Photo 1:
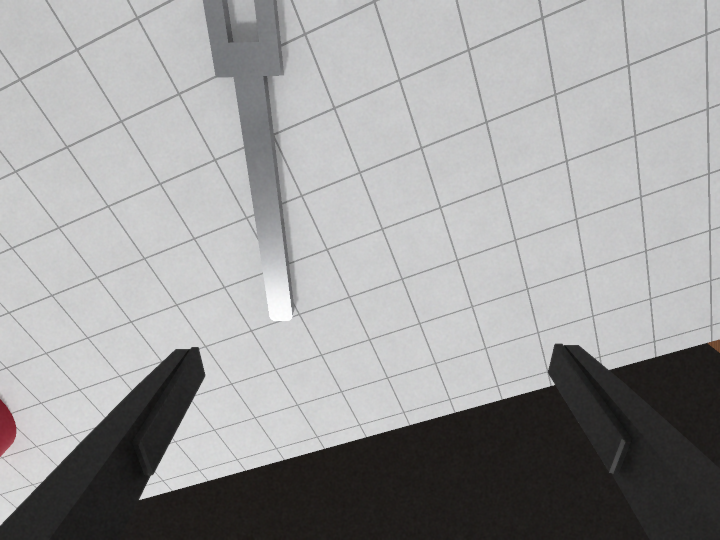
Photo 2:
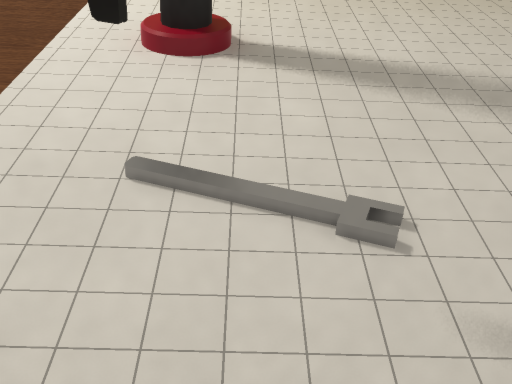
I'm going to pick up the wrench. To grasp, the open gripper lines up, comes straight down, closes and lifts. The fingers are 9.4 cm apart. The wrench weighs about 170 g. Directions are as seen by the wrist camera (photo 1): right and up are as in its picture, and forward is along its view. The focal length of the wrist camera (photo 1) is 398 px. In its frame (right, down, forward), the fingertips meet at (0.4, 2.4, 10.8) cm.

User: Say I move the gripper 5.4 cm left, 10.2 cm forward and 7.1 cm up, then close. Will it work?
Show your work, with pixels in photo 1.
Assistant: Open fingertips: (177, 183) and (354, 180)
Their height above the table: 0.5 cm
Way in: clear.
The fingers overlap it by 0.4 cm from their tips.
Width at the pads: 1.3 cm
Once gripped, the pads press on it head-on.
Weight: about 170 g
Center of mass: (263, 169), 0.7 cm horizontally from the middle of where it's gripped
The pads can hold that.
Answer: Yes.

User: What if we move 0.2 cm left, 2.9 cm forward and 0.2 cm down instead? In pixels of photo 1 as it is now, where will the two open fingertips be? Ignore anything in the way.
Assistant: (230, 348) and (503, 345)

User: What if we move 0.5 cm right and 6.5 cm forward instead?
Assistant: (272, 326) and (489, 324)

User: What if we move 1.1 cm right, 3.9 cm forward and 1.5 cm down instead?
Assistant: (273, 377) and (529, 375)
